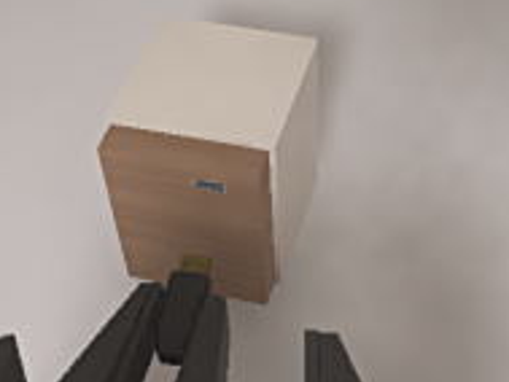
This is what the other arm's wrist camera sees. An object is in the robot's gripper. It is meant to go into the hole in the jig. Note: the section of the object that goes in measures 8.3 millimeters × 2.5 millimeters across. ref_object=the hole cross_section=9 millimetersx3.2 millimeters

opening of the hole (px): [209, 186]
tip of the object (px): [196, 258]
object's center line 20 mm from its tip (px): [180, 322]
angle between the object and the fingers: 7°
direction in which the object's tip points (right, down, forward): [0.14, -0.84, 0.53]

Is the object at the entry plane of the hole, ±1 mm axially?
no
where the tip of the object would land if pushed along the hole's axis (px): [225, 189]
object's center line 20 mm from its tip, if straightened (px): [171, 321]
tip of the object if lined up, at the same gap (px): [180, 254]

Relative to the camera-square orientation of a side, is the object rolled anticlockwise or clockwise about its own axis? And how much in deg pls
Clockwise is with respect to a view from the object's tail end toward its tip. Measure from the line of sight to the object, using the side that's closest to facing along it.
Hard to tell from this view: probably between 1° anticlockwise and 35° anticlockwise. I'd look again from closer, or from another side.

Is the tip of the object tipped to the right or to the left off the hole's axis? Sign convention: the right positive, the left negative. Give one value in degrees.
-6

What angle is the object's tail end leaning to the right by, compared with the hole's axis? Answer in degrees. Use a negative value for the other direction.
6

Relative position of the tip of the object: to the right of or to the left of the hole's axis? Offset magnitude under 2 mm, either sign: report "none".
right

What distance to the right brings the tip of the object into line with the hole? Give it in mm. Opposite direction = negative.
-4.2

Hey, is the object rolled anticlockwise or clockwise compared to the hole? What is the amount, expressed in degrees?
Hard to tell from this view: somewhere between 16° clockwise and 18° anticlockwise. I'd look again from closer, or from another side.
